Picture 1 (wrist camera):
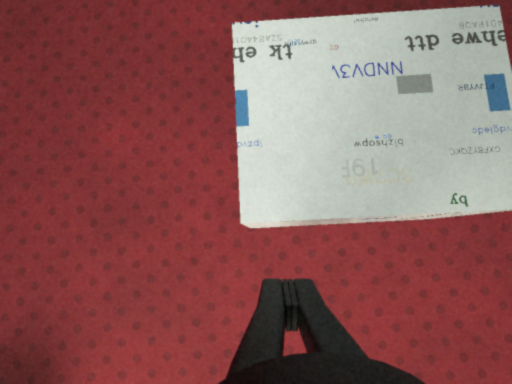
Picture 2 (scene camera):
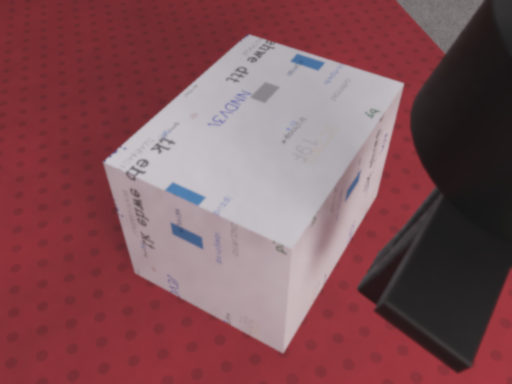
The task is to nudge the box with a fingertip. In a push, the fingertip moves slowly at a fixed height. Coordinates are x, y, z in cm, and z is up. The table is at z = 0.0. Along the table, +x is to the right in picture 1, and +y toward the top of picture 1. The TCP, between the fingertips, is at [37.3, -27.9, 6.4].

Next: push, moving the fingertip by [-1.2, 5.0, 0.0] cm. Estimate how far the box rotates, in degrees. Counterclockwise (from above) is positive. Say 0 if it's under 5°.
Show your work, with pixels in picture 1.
The push goes from [287, 290] to [260, 183].
In picture 1, it goes mostly up.
The center of mass is at [348, 139]. Projected to the push's height, it's at [361, 125].
The push's line passes left of the center of mass.
Pushing up, left of the center of mass, turns it clockwise.
Answer: -16

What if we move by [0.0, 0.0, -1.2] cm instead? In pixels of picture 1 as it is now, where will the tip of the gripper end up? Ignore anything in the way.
[285, 286]

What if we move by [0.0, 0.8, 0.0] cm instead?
[287, 272]
